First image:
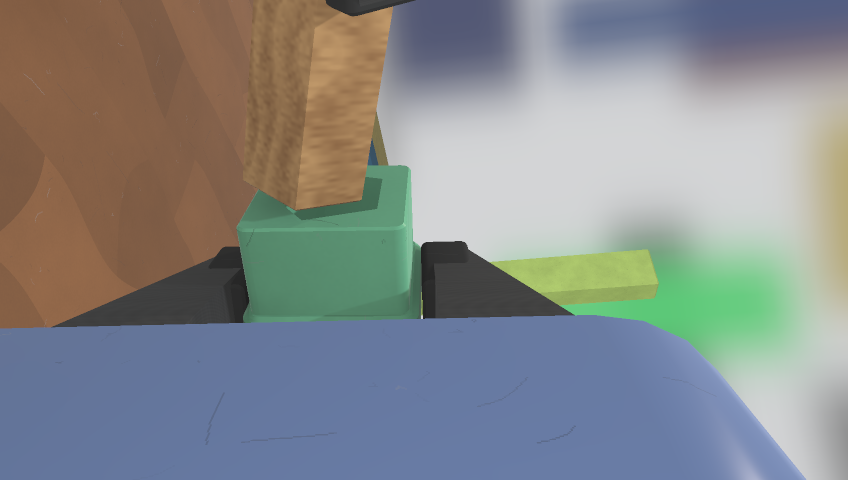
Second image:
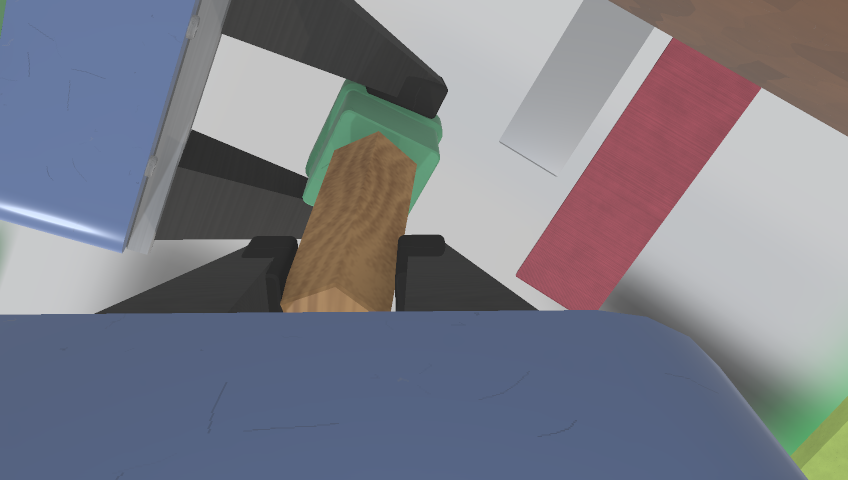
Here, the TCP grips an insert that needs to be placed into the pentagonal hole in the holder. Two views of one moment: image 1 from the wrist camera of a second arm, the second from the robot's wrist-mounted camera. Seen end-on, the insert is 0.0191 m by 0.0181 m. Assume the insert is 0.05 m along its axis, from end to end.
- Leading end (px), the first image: (305, 184)
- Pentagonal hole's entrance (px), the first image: (330, 193)
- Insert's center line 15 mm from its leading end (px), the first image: (315, 97)
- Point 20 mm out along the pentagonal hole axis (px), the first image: (319, 73)
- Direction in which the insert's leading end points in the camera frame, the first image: [-0.18, 0.85, 0.49]
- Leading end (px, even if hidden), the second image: (374, 167)
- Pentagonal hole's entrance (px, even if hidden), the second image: (370, 178)
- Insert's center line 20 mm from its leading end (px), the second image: (360, 220)
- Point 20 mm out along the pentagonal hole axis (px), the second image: (366, 217)
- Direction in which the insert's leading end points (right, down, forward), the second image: [0.10, -0.63, 0.77]
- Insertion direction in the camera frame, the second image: [-0.02, -0.49, 0.87]
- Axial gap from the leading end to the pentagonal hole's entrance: 2.1 mm
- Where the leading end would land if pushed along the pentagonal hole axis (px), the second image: (375, 163)
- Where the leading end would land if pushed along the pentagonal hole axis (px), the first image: (306, 195)

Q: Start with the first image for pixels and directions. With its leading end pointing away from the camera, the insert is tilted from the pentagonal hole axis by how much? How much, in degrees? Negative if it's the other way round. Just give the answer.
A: 4

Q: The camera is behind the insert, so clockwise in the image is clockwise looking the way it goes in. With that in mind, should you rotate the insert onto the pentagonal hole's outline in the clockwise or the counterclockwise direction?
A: Rotate it in the clockwise direction.

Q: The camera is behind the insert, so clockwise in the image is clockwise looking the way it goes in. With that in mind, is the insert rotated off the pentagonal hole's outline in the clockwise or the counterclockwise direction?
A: It's rotated off in the counterclockwise direction.

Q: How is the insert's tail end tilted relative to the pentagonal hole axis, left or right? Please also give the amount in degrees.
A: 12° right

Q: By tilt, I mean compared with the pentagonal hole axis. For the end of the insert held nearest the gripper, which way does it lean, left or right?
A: right
